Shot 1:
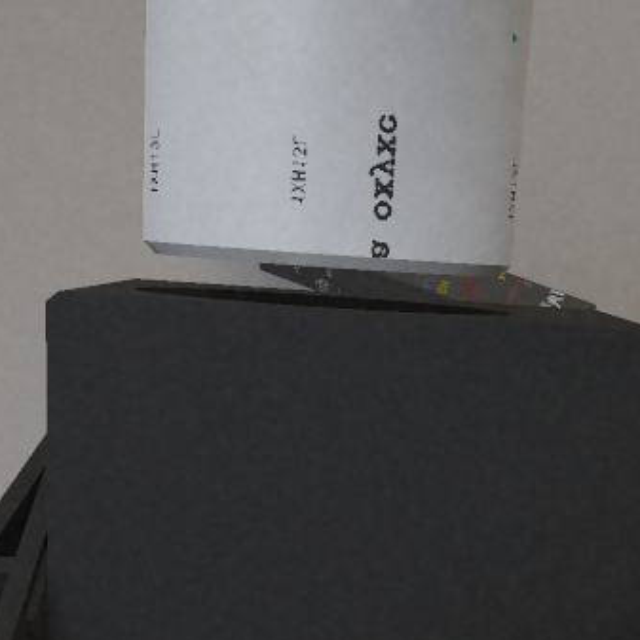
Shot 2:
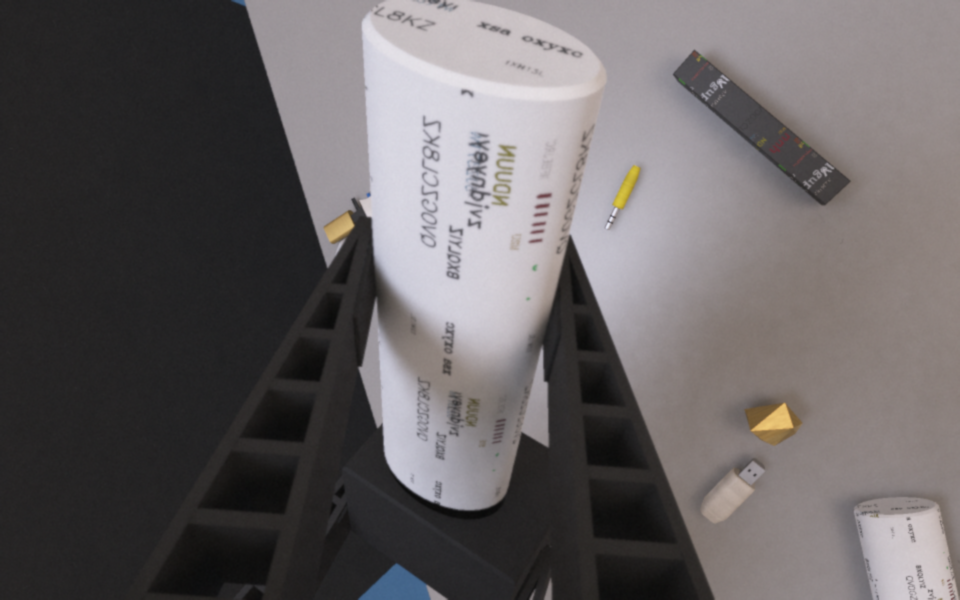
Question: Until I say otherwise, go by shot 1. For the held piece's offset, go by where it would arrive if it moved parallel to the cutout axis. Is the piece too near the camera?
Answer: Yes
